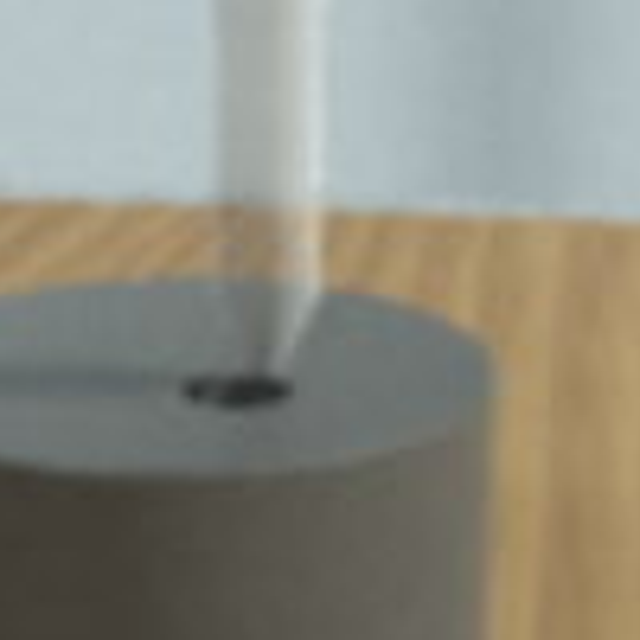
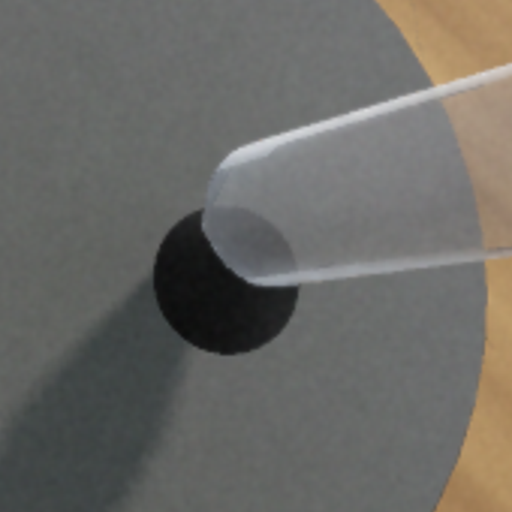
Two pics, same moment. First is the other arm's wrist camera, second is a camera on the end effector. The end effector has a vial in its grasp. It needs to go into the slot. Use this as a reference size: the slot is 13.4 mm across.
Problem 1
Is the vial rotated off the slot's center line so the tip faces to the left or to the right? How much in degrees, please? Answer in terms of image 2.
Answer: 9.5 deg left
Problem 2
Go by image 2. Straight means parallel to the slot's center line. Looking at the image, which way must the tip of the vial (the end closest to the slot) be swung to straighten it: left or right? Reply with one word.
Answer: right
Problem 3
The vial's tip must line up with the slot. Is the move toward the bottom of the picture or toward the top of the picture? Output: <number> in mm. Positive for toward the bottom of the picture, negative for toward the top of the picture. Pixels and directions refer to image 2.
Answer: 4.6
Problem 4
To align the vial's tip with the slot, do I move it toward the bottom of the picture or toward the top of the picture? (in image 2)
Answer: Down
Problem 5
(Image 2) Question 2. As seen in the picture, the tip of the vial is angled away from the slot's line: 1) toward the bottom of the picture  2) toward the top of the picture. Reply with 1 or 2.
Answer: 2
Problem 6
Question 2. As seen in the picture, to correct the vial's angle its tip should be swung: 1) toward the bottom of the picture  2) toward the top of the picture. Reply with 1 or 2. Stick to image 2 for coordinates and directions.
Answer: 1
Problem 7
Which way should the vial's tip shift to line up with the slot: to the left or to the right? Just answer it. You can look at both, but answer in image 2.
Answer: Right
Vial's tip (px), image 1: [265, 371]
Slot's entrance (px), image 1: [237, 390]
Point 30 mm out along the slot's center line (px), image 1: [236, 142]
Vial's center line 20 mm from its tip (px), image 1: [265, 219]
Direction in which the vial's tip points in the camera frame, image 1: [0.01, 0.90, 0.43]
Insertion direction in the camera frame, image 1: [0.01, 0.97, 0.25]
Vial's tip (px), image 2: [217, 225]
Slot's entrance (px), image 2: [226, 279]
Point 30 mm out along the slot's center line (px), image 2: [333, 212]
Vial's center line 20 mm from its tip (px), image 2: [323, 202]
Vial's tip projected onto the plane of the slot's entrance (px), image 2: [214, 228]
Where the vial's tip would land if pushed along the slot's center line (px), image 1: [265, 381]
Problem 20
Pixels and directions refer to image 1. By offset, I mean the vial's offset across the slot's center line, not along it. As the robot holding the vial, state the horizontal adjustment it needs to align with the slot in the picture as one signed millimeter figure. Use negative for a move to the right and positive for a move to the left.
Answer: +3.4 mm
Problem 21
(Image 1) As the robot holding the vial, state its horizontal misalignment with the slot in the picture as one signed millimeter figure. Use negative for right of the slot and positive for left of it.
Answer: -3.4 mm
